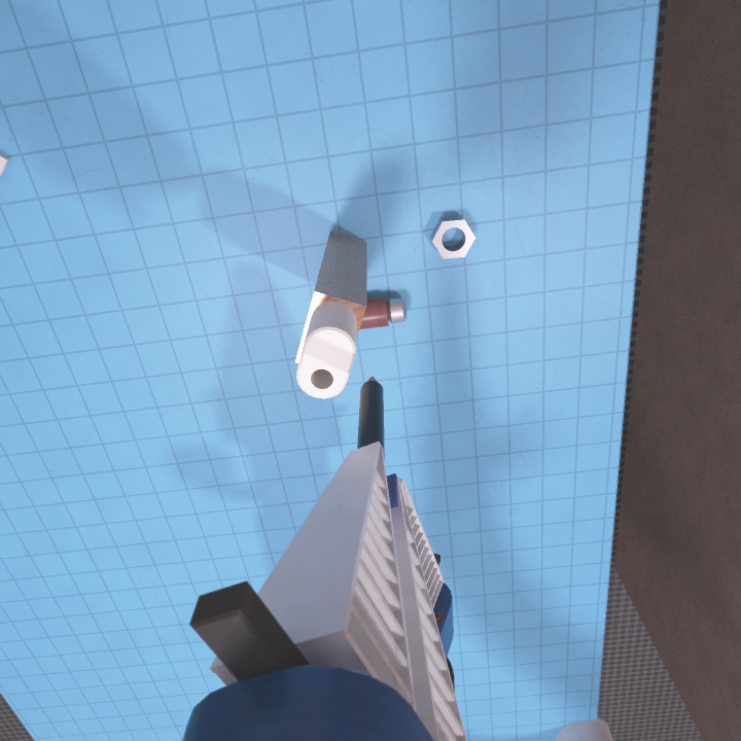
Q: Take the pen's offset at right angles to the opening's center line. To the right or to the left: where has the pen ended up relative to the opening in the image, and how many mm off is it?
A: To the right, 23.0 mm
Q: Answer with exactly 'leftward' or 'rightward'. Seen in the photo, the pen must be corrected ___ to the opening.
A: leftward
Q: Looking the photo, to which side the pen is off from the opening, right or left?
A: Right
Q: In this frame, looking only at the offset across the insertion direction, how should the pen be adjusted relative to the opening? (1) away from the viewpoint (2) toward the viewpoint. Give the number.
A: 1
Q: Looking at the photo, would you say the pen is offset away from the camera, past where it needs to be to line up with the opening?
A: No
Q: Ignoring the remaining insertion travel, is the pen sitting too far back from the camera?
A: No.
